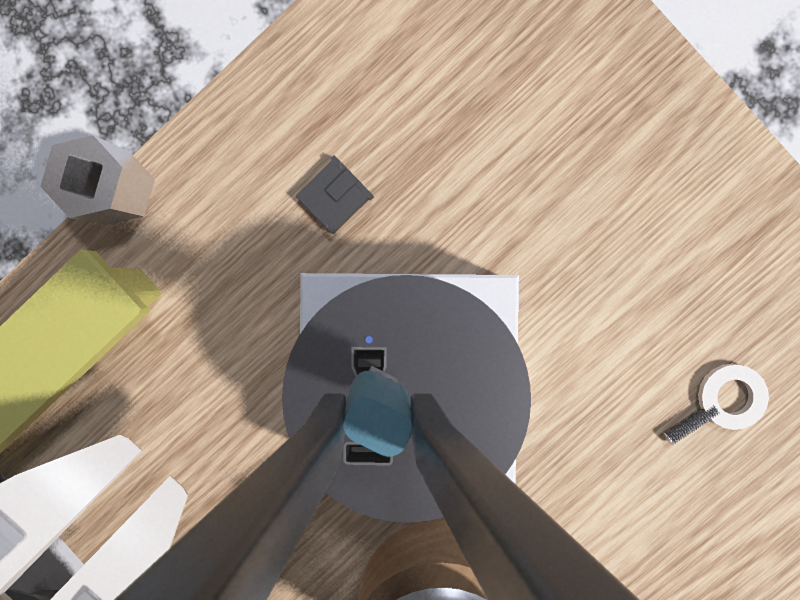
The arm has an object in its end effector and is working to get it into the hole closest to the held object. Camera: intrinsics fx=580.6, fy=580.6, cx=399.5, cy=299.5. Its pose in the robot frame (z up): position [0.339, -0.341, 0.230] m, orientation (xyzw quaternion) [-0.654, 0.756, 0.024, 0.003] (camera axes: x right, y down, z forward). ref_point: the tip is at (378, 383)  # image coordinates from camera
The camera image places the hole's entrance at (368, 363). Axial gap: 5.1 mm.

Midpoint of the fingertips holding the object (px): (378, 413)
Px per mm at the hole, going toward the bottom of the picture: 3.5
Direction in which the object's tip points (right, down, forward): [-0.04, -0.10, 0.99]
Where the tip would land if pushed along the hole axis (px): (379, 380)

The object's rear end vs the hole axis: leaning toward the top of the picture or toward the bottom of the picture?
Down

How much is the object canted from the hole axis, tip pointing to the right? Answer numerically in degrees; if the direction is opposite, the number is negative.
-4

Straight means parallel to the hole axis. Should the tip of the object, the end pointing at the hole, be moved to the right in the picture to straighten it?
Yes

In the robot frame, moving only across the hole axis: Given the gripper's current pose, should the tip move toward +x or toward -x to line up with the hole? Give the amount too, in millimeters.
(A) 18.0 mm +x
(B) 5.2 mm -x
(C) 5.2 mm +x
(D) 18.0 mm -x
C

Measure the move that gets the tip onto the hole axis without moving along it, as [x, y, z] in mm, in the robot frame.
[5.2, 2.3, 0.0]

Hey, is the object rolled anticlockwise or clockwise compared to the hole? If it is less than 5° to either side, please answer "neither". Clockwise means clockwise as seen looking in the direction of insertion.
Clockwise

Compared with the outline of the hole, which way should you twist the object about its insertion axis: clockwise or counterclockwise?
Twist it counterclockwise.

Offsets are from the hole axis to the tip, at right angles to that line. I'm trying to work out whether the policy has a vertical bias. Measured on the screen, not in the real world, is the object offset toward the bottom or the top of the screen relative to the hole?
Bottom

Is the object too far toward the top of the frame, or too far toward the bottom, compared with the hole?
Too far toward the bottom

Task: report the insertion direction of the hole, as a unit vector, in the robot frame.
[0.00, 0.00, -1.00]

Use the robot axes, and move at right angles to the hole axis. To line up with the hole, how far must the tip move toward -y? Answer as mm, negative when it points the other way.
-2.3
